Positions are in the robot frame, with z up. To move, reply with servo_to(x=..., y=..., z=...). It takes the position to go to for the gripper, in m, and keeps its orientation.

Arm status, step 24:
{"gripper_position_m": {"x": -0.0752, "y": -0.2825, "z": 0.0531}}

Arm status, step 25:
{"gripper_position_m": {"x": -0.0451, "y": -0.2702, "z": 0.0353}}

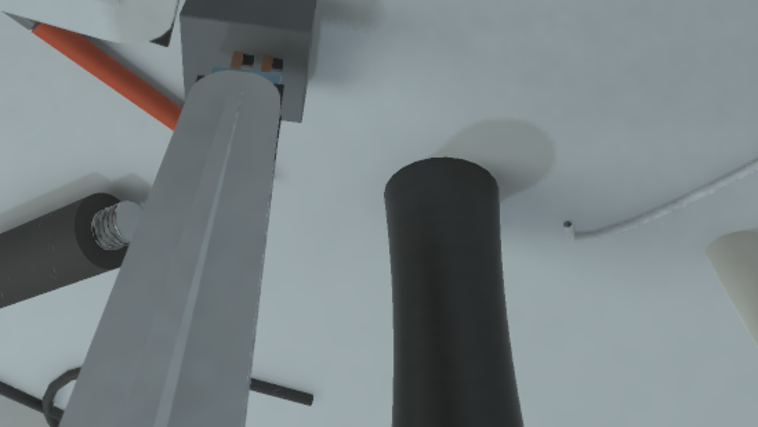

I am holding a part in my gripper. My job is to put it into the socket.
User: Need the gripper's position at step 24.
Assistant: {"x": -0.0752, "y": -0.2825, "z": 0.0531}

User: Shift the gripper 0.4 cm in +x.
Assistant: servo_to(x=-0.0411, y=-0.2702, z=0.0353)

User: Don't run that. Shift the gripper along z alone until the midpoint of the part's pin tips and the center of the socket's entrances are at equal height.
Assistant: servo_to(x=-0.0451, y=-0.2702, z=0.0350)
